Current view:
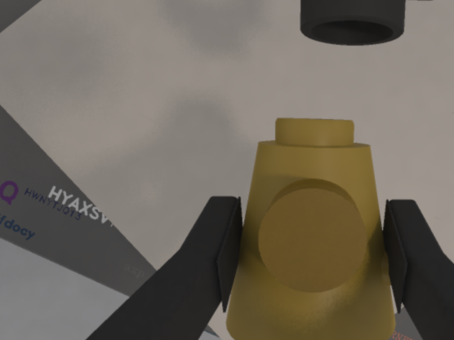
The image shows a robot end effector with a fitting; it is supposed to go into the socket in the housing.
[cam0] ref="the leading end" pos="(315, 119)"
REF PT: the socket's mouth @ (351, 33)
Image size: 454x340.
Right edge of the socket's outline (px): (393, 34)
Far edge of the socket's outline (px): (350, 43)
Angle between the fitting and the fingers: 74°
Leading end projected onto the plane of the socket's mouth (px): (316, 30)
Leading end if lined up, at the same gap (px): (349, 120)

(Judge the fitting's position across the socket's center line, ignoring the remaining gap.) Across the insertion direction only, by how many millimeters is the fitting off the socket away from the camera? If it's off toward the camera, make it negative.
-2.0 mm

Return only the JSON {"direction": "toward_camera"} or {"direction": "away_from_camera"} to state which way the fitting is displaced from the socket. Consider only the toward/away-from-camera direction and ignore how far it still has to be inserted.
{"direction": "toward_camera"}

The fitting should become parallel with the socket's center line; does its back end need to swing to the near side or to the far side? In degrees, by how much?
Near side, 5°
